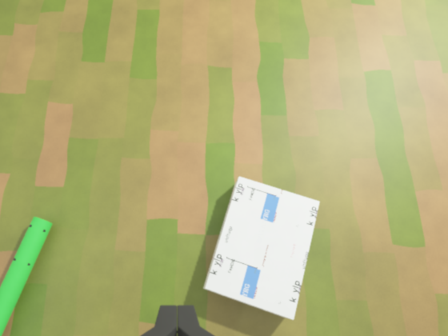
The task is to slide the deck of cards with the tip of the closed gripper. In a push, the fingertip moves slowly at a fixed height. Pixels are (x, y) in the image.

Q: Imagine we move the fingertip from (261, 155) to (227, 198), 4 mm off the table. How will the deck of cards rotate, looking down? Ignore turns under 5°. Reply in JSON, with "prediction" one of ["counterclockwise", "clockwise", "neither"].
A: {"prediction": "counterclockwise"}
